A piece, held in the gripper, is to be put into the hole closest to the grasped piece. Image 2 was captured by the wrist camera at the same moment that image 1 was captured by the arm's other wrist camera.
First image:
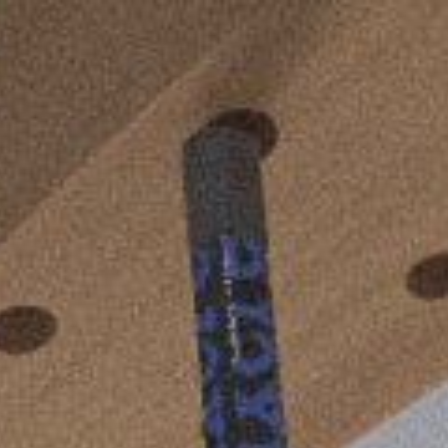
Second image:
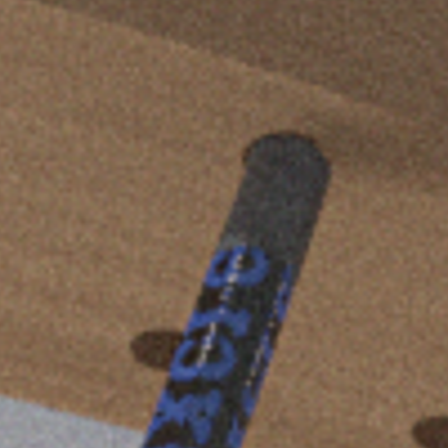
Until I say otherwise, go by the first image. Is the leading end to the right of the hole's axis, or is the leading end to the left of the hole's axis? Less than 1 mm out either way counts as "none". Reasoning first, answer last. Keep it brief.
Leading end at (219, 141), hole at (238, 139)
Gap along the axis ≈ 1.9 mm
Pushed straight in, it lands at (215, 129)
Its miss has a component of 19.3 px to the left
Scale that way ≈ 10.7 px/mm
Offset = 19.3 / 10.7 = 1.8 mm
So: Left
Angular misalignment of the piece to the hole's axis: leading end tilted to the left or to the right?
Right
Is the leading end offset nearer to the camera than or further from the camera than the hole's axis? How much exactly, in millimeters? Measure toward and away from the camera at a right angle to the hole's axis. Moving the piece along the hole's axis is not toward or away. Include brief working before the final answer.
The first image: leading end at (219, 141), hole at (238, 139)
The second image: leading end at (294, 157), hole at (287, 161)
Let g be the gap along the axis, d the offset away from the first image's camera, and s the offset to the right in the first image
s ≈ -1.8 mm
In the first image it looks -0.3 mm out along the axis: 0.66 g + 0.75 d + 0.01 s = -0.3
In the second image it looks 0.6 mm across the axis (right is positive): -0.8 d + 0.6 s = 0.6
Solving: g = 2.0 mm, d = -2.1 mm
So: 2.1 mm nearer
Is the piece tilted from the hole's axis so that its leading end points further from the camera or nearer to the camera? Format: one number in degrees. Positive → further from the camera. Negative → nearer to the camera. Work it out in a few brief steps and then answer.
If it were straight, the piece would be seen about 42° from end-on
It's seen about 51° from end-on
Its rear end leans 51 - 42 = 9° further from the camera, so its leading end points nearer to the camera
So: -9
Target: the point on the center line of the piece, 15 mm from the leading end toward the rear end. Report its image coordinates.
(231, 271)
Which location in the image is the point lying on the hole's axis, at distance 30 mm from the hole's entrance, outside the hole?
(308, 369)
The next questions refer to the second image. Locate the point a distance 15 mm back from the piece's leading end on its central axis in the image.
(249, 285)
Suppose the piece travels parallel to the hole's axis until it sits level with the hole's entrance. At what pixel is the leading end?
(294, 141)
